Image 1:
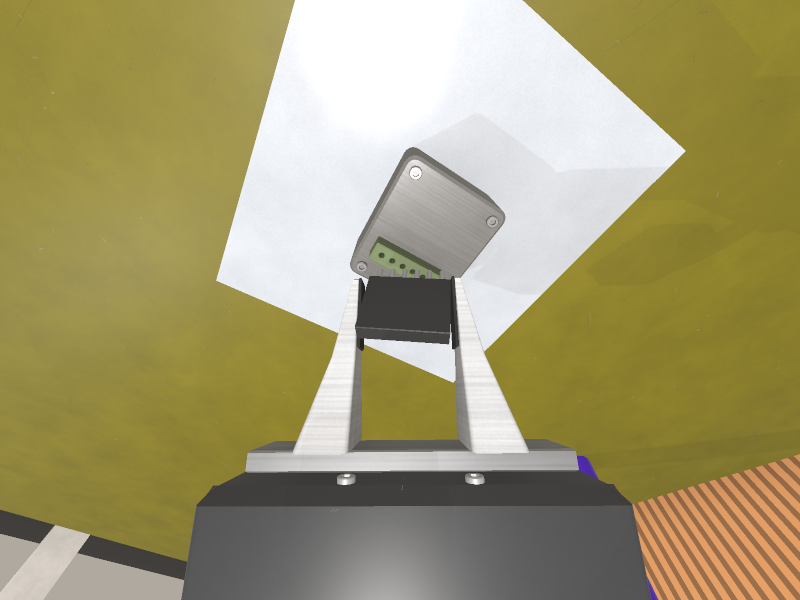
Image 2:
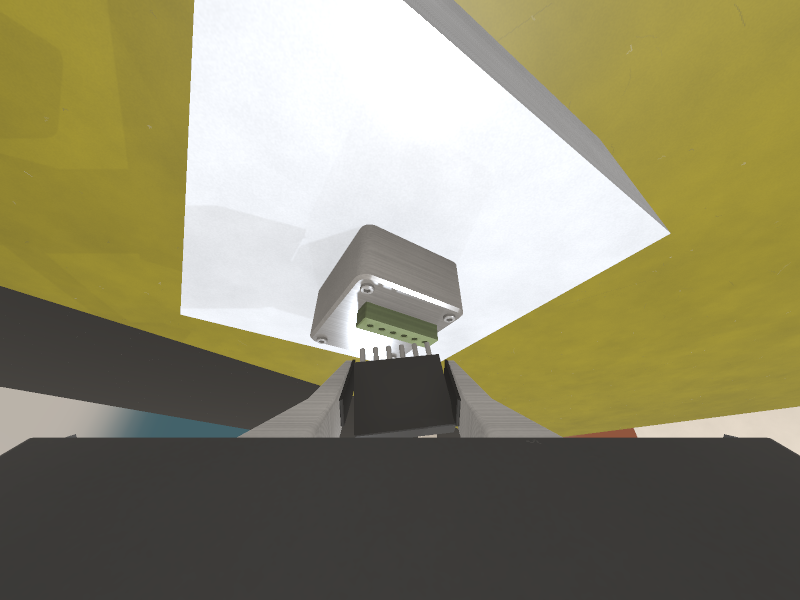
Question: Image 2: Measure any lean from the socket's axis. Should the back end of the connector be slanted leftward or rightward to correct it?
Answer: It should be slanted leftward.
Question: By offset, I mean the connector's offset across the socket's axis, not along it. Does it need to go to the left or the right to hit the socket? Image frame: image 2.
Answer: right
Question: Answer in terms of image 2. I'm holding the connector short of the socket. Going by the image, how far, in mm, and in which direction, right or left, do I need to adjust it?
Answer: 1.4 mm, right
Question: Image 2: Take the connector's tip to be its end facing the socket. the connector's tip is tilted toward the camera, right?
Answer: no
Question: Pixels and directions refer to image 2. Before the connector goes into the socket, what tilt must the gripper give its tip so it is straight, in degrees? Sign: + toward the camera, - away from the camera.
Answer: +11°
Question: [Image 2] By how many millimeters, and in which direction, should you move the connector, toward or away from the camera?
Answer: 1.6 mm toward the camera
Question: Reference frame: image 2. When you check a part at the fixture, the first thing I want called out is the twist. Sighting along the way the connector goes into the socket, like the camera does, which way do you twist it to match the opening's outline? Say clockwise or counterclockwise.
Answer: clockwise
